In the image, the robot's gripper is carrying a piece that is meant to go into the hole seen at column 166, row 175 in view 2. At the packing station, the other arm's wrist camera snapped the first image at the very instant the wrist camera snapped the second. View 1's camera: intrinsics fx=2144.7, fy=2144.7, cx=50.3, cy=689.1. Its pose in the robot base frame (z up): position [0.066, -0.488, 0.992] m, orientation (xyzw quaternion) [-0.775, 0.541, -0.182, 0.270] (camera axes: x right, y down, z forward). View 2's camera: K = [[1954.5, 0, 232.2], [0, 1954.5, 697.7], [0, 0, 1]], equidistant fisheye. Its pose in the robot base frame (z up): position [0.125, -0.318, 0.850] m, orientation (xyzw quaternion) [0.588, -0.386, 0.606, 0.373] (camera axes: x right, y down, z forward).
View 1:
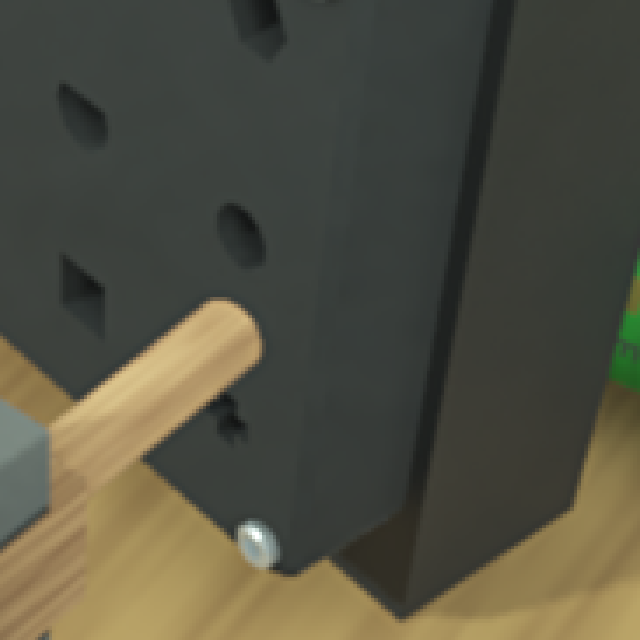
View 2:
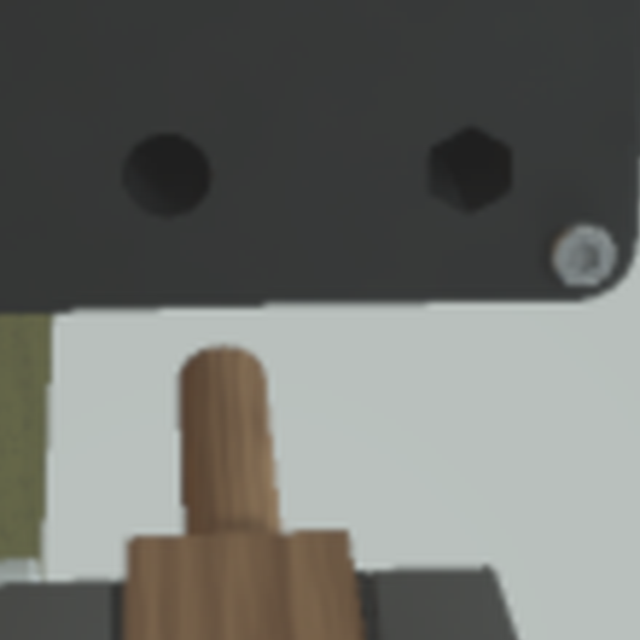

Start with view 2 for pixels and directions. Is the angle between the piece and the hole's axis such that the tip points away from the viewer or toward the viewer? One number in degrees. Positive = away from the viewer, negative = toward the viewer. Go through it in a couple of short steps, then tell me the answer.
Tip at x=221, y=376
30 mm back along its center line: x=238, y=615
If it were straight, that would be at x=230, y=555
The difference has a component of 63.4 px away from the viewer
At about 12.51 px/mm, that's 63.4 / 12.51 = 5.1 mm
Its rear end leans asin(5.1 / 30) = 10° that way, so its tip points toward the viewer
Answer: -10
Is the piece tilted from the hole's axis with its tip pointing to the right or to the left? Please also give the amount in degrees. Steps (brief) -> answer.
Tip at x=221, y=376
30 mm back along its center line: x=238, y=615
If it were straight, that would be at x=230, y=555
The difference has a component of 6.9 px to the right
At about 14.5 px/mm, that's 6.9 / 14.5 = 0.5 mm
Its rear end leans asin(0.5 / 30) = 1° that way, so its tip points to the left
Answer: left, 1°
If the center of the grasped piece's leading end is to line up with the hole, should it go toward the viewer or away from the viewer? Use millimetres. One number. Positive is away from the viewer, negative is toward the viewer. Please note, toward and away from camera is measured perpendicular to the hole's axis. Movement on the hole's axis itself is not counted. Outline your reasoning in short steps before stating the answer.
View 2: tip at x=221, y=376, hole at x=166, y=175
View 1: tip at x=236, y=329, hole at x=240, y=237
Let g be the gap along the axis, d the offset away from view 2's camera, and s the offset to the right in view 2
s ≈ 4.2 mm
In view 2 it looks 16.3 mm out along the axis: 0.31 g + 0.95 d - 0.04 s = 16.3
In view 1 it looks 4.3 mm out along the axis: 0.84 g - 0.35 d - 0.41 s = 4.3
Solving: g = 12.7 mm, d = 13.2 mm
Answer: -13.2
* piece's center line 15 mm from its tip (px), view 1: x=134, y=410
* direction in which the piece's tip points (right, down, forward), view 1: [0.67, -0.58, 0.46]
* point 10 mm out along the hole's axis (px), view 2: x=166, y=214
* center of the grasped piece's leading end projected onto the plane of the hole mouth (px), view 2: x=218, y=317
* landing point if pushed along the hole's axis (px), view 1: x=333, y=274
